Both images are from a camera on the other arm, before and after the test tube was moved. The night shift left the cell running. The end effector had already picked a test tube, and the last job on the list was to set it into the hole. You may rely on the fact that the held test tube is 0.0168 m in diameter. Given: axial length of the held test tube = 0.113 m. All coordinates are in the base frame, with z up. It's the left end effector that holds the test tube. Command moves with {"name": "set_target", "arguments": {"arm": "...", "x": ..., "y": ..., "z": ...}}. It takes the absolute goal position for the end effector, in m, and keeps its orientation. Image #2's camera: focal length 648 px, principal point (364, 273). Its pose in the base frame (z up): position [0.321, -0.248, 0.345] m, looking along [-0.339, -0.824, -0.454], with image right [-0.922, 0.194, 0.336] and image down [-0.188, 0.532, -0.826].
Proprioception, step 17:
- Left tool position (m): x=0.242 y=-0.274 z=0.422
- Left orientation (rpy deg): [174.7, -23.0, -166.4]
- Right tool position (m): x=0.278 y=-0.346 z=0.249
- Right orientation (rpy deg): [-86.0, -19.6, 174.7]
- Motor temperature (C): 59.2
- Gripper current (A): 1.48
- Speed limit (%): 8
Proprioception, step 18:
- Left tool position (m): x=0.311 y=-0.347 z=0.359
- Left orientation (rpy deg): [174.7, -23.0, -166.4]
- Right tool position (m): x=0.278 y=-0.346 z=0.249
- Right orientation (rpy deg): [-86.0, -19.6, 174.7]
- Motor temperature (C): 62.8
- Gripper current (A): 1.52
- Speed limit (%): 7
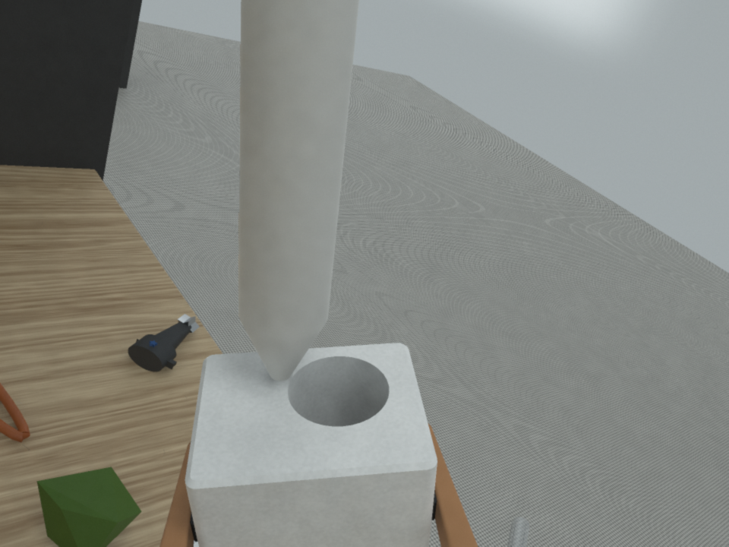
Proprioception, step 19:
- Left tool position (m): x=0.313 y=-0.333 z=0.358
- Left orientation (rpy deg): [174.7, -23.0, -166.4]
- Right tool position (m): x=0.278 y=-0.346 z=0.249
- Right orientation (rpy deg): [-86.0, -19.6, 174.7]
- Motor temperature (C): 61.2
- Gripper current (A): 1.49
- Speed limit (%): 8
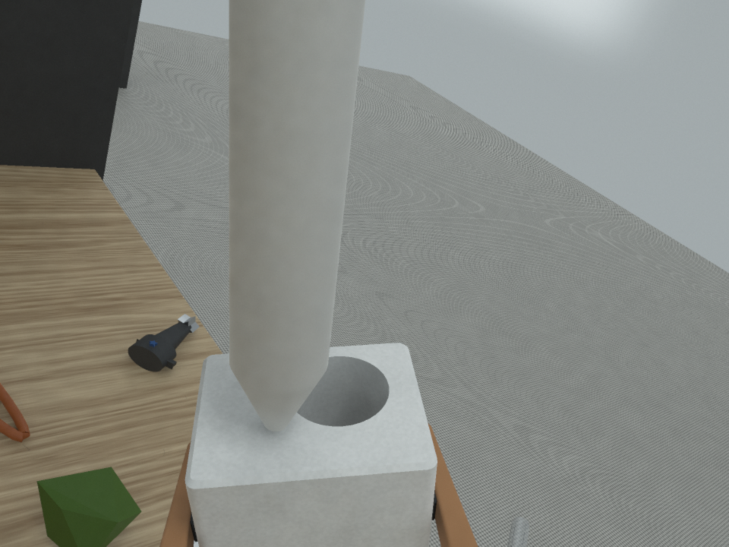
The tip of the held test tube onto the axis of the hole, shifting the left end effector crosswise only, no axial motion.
{"name": "set_target", "arguments": {"arm": "left", "x": 0.301, "y": -0.340, "z": 0.362}}

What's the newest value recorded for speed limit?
8%
